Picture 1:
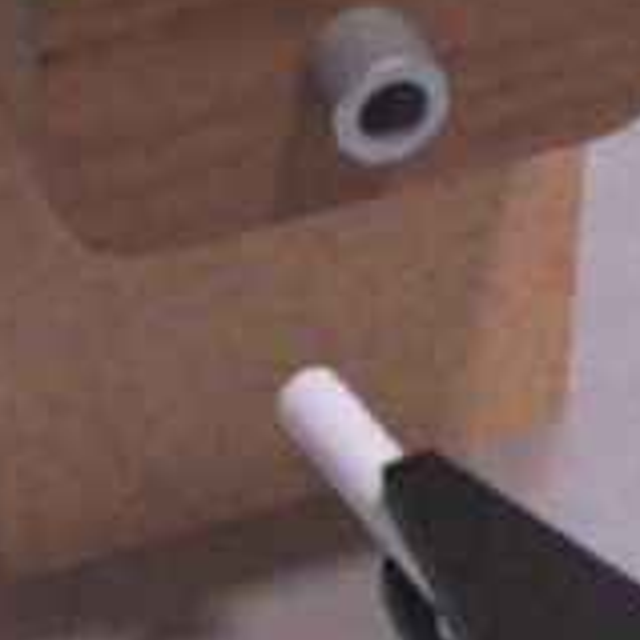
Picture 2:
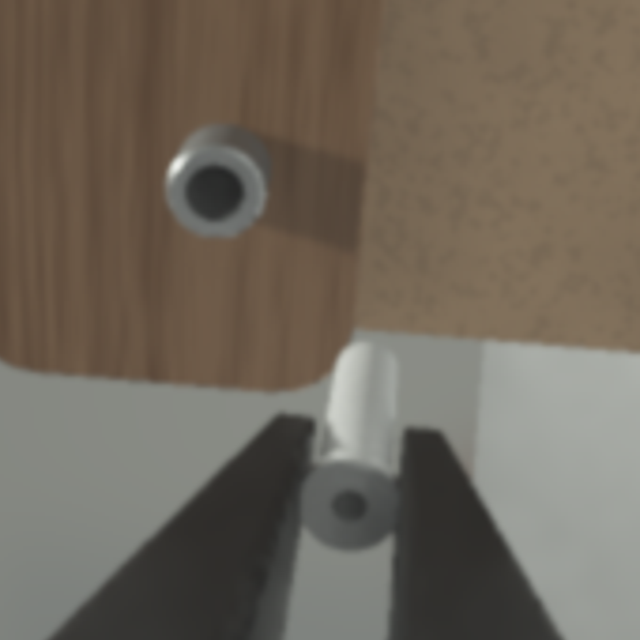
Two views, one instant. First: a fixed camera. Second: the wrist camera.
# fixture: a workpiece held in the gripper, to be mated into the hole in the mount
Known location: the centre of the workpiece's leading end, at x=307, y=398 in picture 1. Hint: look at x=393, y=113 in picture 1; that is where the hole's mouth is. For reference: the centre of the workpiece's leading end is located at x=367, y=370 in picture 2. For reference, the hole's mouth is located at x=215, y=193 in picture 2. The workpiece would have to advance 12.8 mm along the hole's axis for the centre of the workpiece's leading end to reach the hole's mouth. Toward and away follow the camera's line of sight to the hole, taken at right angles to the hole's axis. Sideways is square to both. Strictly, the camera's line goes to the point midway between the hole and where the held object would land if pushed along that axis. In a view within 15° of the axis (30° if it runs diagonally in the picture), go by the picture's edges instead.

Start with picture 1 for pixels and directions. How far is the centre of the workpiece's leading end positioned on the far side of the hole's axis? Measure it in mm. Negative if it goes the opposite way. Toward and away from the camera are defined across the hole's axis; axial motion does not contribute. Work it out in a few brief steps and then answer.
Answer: Picture 1: tip at x=307, y=398, hole at x=393, y=113
Picture 2: tip at x=367, y=370, hole at x=215, y=193
Let g be the gap along the axis, d the offset away from picture 1's camera, and s the offset to the right in picture 1
s ≈ -20.5 mm
In picture 1 it looks 16.4 mm out along the axis: 0.7 g + 0.72 d + 0.04 s = 16.4
In picture 2 it looks 12.1 mm out along the axis: 0.38 g - 0.61 d - 0.7 s = 12.1
Solving: g = 12.7 mm, d = 11.6 mm
Answer: 11.6
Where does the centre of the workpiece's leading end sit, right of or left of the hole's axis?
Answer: left
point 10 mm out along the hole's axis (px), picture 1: x=438, y=180
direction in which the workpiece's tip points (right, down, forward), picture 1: [-0.54, -0.69, 0.48]
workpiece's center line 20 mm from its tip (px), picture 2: x=357, y=446
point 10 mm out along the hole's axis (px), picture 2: x=202, y=227
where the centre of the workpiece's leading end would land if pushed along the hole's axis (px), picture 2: x=370, y=318
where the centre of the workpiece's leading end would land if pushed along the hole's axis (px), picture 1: x=255, y=309
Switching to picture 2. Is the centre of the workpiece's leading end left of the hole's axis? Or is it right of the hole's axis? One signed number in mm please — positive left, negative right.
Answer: -20.4
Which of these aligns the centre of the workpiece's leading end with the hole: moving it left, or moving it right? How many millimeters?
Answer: 20.4 mm left
